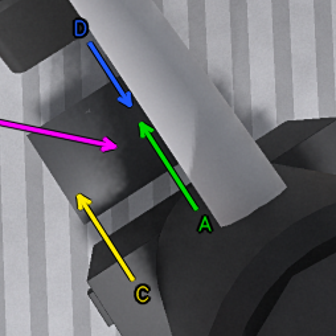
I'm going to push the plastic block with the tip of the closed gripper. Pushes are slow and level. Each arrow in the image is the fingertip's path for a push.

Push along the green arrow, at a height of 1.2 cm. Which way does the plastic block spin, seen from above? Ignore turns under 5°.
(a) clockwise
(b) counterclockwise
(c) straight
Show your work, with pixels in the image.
The push goes from (196, 208) to (141, 124).
In the image, it goes mostly up.
The center of mass is at (108, 144).
The push's line passes right of the center of mass.
Pushing up, right of the center of mass, turns it counterclockwise.
Answer: b
